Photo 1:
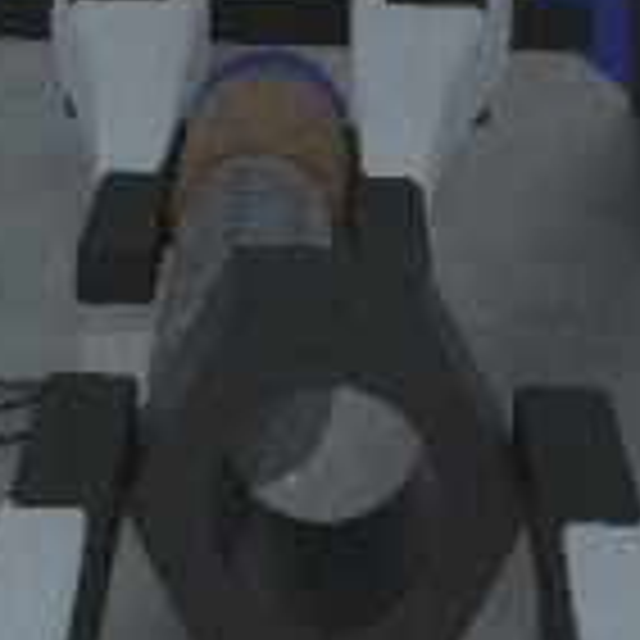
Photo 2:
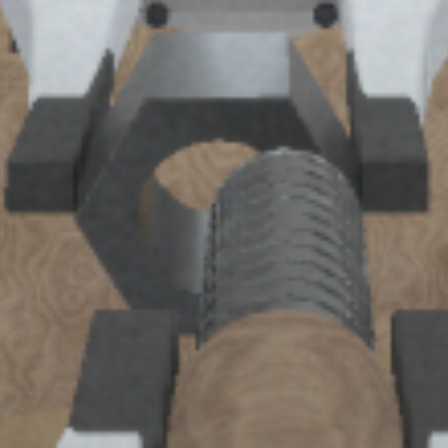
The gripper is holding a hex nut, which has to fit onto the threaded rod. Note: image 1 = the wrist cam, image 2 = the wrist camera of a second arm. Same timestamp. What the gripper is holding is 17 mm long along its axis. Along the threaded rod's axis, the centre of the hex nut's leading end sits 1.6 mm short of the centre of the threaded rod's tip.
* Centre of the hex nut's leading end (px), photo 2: (217, 218)
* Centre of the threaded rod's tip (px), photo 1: (239, 396)
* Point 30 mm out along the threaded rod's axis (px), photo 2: (285, 110)
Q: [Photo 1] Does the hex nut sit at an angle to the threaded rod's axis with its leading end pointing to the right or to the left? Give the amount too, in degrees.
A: 1.2° left
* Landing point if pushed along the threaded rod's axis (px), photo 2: (217, 225)
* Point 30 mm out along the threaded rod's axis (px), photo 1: (216, 608)
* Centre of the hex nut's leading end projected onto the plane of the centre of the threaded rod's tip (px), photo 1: (323, 402)
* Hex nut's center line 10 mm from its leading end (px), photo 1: (325, 466)
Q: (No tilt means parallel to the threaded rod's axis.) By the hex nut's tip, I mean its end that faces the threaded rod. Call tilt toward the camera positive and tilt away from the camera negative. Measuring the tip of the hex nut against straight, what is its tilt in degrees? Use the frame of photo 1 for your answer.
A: -4.5°
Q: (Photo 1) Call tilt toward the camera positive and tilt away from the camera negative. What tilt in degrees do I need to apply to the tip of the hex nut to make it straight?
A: +4.5°
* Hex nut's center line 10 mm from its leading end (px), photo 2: (219, 172)
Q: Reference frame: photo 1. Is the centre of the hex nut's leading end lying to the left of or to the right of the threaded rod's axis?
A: Right
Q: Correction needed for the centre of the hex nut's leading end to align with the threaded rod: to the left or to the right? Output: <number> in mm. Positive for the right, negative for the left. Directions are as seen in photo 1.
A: -9
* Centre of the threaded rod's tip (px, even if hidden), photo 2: (285, 222)
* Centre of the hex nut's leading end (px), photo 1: (323, 411)
